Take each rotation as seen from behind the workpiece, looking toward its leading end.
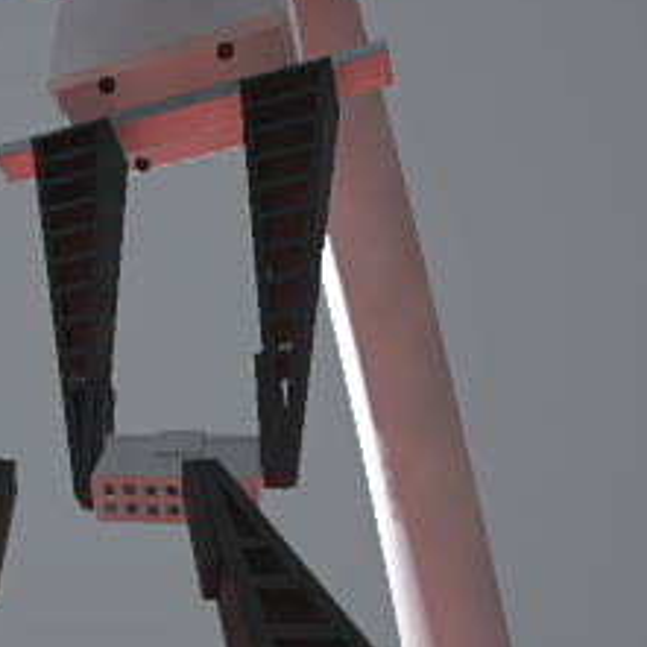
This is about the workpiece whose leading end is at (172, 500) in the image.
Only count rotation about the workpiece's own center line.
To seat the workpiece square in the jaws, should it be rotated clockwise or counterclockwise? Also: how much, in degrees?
8.6 deg clockwise
